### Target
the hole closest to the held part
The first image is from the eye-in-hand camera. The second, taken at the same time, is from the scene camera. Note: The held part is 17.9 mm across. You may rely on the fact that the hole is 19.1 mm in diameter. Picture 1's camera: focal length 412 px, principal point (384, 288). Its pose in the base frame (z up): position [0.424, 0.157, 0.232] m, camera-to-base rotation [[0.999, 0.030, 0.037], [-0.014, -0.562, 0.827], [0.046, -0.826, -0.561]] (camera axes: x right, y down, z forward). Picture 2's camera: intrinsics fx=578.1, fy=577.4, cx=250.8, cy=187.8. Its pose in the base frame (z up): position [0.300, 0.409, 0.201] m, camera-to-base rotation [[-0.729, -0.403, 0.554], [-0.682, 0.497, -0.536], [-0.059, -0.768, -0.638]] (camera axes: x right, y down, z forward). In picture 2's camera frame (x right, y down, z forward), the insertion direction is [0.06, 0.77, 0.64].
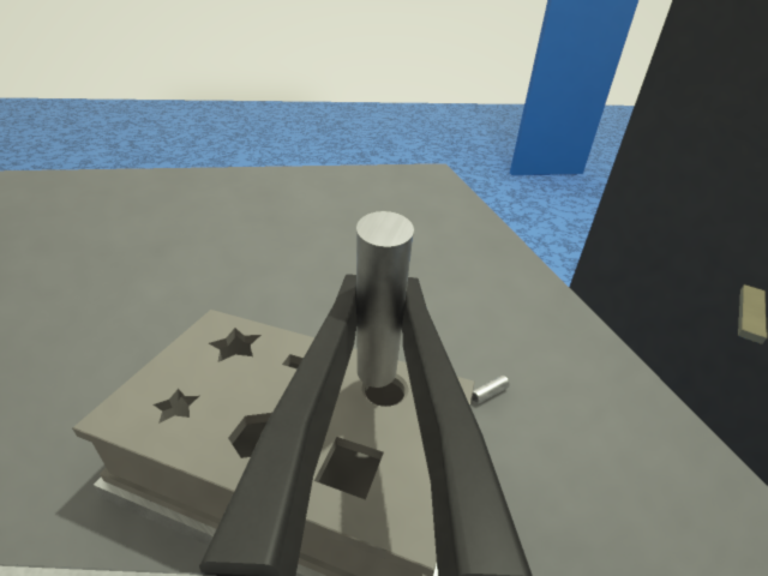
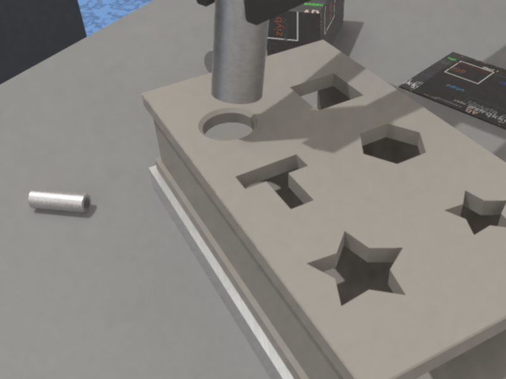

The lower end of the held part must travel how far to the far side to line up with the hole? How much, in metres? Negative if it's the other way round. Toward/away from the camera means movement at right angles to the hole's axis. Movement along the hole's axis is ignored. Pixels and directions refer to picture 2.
+0.0023
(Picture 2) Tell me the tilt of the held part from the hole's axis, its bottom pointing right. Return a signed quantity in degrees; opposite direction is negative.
-8
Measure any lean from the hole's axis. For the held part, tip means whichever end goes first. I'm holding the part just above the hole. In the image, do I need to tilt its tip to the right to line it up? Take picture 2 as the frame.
Yes
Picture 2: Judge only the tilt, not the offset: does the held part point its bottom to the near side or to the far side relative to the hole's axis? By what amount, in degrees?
8° to the near side
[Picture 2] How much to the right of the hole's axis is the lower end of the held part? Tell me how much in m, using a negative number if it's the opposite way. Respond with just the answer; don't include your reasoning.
+0.0041
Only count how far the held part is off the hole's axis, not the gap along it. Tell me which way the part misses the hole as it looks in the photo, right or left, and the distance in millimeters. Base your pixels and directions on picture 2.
Right, 4.1 millimeters
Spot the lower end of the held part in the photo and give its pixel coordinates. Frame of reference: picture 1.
(376, 369)
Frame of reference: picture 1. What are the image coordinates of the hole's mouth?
(385, 388)
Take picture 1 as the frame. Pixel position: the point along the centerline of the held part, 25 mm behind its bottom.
(378, 335)
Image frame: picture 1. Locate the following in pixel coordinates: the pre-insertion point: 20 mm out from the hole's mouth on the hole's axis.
(387, 356)
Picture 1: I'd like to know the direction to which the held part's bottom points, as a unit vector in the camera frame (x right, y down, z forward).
[-0.05, 0.70, 0.71]
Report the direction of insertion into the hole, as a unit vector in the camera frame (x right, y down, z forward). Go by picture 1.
[-0.05, 0.83, 0.56]
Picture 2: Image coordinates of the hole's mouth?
(228, 123)
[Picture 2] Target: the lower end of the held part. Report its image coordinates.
(236, 93)
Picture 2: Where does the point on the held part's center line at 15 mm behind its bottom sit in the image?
(239, 51)
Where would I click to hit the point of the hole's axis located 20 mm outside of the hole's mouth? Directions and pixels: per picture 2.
(223, 74)
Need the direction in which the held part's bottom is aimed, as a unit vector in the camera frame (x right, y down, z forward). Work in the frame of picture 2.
[-0.07, 0.85, 0.52]
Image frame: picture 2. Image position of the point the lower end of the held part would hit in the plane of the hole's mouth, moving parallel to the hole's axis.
(239, 125)
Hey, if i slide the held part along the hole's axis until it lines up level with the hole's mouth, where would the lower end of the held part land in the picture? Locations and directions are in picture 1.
(375, 390)
